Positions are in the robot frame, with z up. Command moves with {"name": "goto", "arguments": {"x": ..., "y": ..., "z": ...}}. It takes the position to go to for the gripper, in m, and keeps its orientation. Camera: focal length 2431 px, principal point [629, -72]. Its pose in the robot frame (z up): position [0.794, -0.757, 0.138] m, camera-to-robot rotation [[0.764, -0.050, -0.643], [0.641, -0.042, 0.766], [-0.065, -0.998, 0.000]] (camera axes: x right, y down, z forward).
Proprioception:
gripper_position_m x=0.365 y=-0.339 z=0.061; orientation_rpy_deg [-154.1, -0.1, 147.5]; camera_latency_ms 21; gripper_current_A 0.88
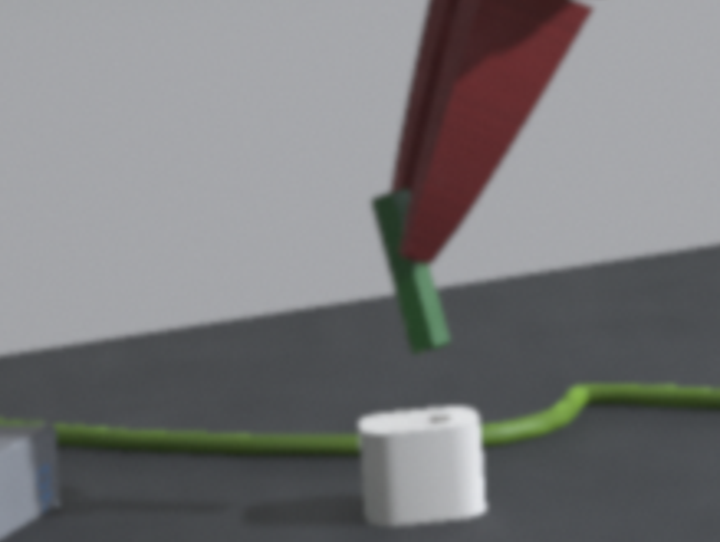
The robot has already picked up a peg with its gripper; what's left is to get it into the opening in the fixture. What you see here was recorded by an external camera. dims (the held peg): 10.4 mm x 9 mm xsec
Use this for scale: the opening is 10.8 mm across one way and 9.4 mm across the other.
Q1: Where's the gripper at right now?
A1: x=0.365 y=-0.339 z=0.061
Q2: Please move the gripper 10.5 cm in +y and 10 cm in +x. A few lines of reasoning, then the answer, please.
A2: Now at x=0.365 y=-0.339 z=0.061
Move by x=0.100 y=0.105 z=0.000
x: 0.365 + 0.100 = 0.465
y: -0.339 + 0.105 = -0.234
z: 0.061 + 0.000 = 0.061
=> {"name": "goto", "arguments": {"x": 0.465, "y": -0.234, "z": 0.061}}
